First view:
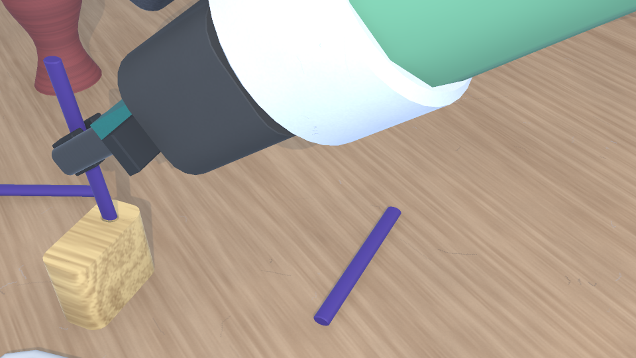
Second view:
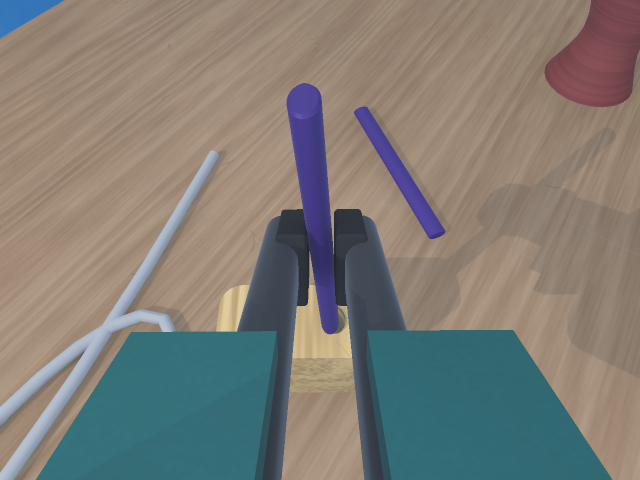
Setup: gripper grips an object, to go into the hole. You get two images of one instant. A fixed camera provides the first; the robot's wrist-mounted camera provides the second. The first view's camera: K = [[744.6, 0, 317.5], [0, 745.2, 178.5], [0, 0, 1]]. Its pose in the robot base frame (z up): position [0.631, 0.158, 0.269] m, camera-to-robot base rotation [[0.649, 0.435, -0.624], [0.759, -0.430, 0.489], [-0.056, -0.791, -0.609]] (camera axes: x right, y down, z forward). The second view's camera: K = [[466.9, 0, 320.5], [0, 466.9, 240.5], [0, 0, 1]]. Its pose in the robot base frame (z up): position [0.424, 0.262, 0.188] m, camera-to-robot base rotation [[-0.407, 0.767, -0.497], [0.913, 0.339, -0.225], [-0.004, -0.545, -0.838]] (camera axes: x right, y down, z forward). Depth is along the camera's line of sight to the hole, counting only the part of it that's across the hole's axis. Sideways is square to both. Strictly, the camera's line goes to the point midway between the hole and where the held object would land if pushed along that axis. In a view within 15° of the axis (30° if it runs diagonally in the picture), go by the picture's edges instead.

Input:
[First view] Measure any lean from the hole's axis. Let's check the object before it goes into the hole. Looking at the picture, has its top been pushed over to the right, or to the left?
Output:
Left
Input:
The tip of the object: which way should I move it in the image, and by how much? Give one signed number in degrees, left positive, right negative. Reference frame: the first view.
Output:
2.7°
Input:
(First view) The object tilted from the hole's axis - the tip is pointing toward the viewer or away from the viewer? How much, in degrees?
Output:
Away, 2.1 deg
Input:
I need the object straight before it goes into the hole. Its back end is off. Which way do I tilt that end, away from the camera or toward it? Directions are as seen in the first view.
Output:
Away from the camera.
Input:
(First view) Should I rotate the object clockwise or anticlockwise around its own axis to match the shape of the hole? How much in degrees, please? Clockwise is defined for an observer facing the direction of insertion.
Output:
0.0 deg
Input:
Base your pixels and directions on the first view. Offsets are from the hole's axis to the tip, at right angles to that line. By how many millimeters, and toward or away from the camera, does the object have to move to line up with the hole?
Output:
2 mm away from the camera.
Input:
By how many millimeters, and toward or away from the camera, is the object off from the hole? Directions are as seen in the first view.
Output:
2 mm toward the camera.
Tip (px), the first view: (109, 216)
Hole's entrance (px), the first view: (109, 217)
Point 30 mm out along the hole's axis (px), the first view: (93, 162)
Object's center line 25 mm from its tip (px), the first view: (93, 173)
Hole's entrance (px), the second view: (335, 319)
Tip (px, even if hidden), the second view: (330, 322)
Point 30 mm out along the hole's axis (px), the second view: (338, 268)
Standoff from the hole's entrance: 2 mm
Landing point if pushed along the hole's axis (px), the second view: (330, 325)
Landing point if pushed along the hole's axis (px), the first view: (110, 220)
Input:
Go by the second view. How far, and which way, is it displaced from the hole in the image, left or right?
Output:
2 mm left
